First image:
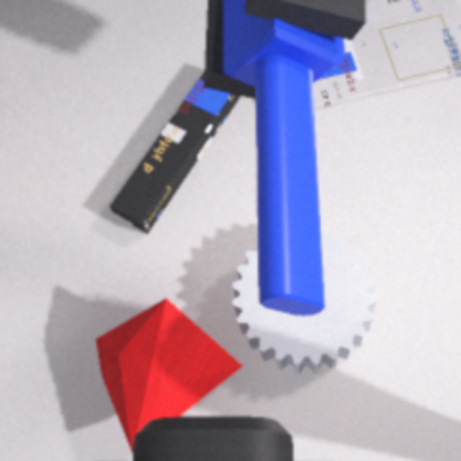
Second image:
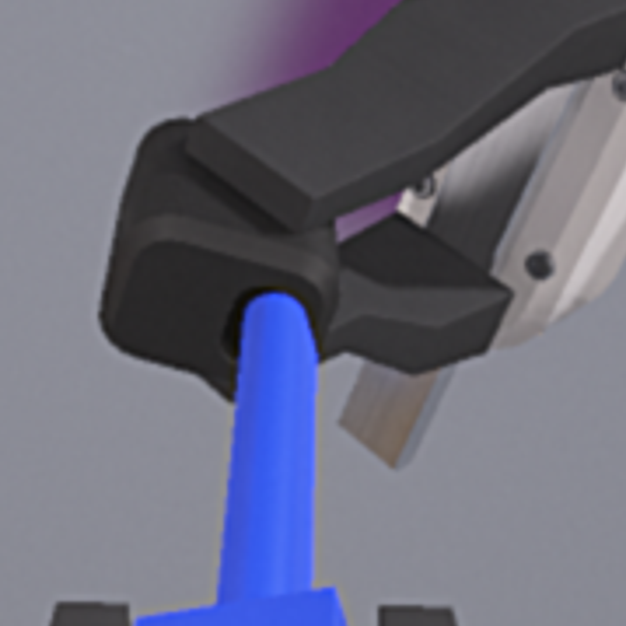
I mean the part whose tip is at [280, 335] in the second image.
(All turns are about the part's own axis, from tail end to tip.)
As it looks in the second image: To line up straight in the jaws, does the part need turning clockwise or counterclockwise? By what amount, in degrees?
15° clockwise
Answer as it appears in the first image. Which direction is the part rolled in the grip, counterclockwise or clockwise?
Clockwise
